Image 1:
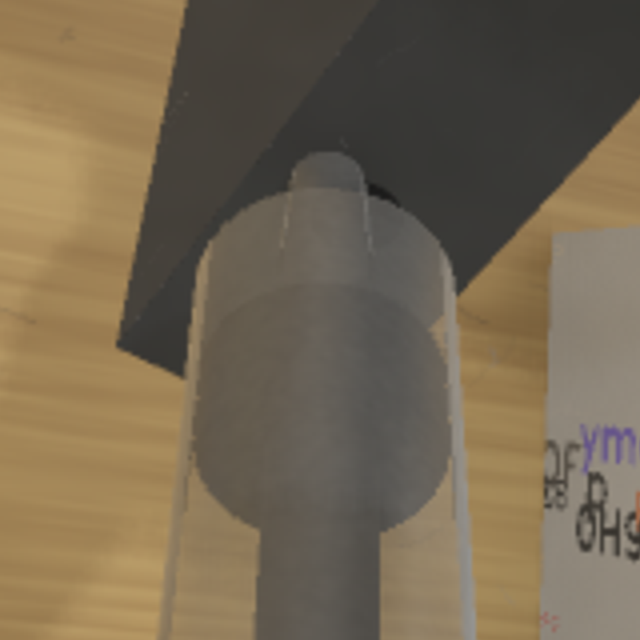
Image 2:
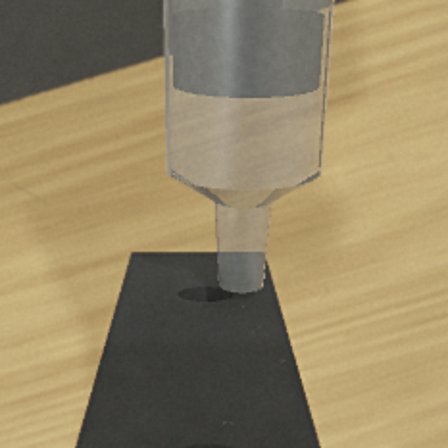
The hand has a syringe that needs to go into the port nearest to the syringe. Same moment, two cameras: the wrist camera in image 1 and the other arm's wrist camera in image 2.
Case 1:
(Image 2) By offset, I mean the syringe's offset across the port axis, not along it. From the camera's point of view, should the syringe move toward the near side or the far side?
Toward the far side.
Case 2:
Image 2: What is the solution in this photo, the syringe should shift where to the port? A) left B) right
A
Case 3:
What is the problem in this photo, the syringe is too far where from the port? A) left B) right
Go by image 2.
B
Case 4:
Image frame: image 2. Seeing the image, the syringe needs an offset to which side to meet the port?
The left
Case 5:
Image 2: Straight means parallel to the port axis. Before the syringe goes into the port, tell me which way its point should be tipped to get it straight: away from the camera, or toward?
Toward
